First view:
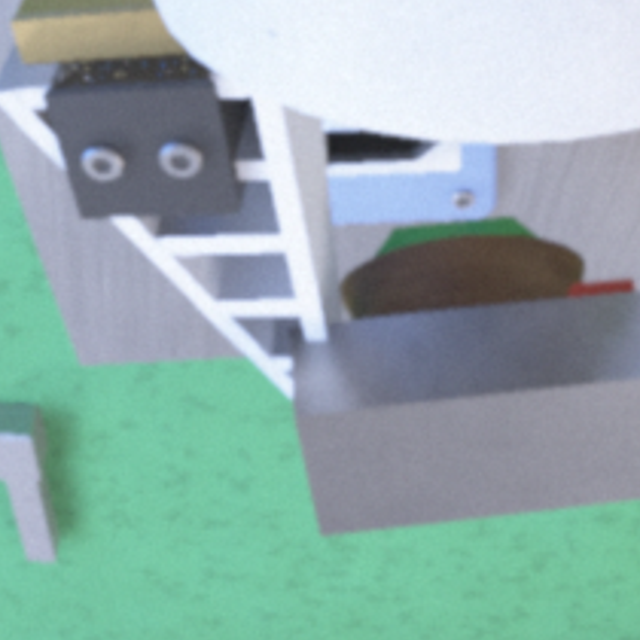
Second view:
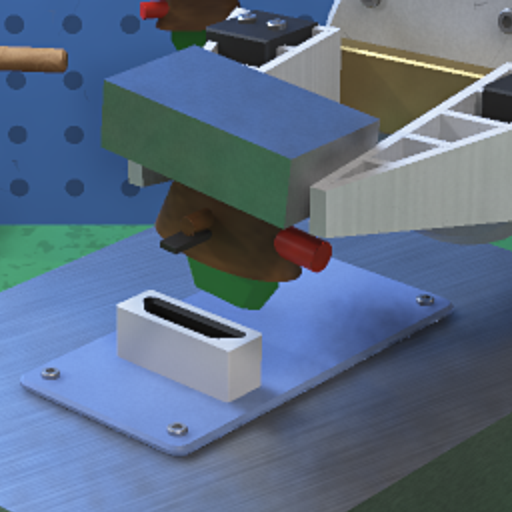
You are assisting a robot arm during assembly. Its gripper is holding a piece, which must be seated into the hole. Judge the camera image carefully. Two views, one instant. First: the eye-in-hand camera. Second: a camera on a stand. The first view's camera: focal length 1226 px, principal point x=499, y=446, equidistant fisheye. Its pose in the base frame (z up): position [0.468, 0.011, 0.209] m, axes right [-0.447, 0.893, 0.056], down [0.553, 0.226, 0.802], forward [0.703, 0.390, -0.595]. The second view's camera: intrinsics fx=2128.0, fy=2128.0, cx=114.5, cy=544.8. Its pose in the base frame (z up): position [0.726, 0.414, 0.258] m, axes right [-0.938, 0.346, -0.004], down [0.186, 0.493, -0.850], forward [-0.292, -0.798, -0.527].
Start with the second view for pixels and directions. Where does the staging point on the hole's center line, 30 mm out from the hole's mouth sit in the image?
x=190, y=181
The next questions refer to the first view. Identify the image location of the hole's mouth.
x=353, y=146
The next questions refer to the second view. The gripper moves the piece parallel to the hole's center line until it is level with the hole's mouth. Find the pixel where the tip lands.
x=221, y=350
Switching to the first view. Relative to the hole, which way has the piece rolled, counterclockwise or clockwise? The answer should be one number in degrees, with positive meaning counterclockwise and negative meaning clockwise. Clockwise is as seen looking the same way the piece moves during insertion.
0
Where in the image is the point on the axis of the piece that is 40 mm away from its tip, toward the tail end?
x=491, y=453
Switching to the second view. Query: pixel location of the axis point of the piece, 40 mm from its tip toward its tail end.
x=240, y=104
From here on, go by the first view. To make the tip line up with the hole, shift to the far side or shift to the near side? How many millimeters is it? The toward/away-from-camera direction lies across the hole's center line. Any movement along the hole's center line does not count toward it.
near side, 5.4 mm
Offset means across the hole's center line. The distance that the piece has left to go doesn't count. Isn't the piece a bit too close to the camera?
No
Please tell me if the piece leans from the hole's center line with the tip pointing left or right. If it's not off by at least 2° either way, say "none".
left
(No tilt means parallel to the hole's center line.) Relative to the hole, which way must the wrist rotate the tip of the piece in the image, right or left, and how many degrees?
Right, 5 degrees
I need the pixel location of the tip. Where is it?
x=453, y=228
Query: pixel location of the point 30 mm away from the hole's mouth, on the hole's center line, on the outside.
x=347, y=294
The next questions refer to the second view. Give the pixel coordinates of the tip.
x=222, y=295
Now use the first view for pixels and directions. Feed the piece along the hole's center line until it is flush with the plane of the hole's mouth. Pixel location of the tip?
x=451, y=173
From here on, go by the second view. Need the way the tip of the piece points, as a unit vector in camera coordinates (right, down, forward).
[-0.05, 0.81, 0.58]
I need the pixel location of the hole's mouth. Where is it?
x=188, y=319
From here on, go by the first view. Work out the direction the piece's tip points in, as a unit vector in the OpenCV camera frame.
[-0.14, -0.80, 0.58]
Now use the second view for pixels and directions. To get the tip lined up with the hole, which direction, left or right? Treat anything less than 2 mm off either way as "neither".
left
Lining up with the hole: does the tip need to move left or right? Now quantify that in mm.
left, 6.8 mm
